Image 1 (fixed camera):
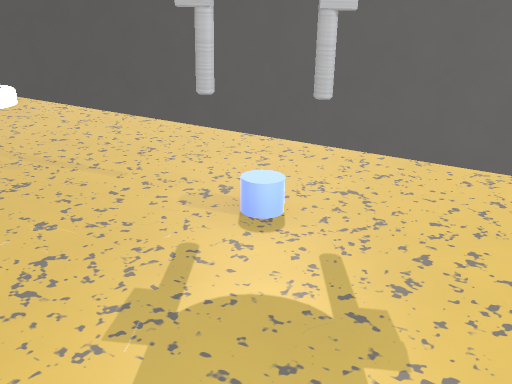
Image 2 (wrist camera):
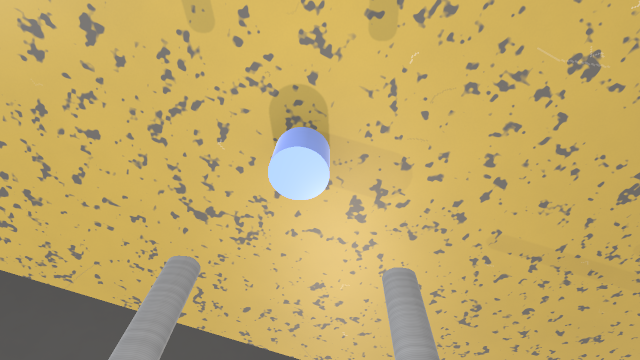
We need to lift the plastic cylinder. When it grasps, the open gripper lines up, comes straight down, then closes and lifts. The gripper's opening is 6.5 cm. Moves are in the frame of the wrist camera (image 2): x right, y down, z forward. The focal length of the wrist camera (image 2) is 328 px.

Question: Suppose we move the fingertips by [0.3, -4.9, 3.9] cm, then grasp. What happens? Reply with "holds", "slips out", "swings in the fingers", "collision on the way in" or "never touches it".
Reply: slips out

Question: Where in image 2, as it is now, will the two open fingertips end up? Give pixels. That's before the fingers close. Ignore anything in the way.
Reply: [237, 141] and [371, 148]
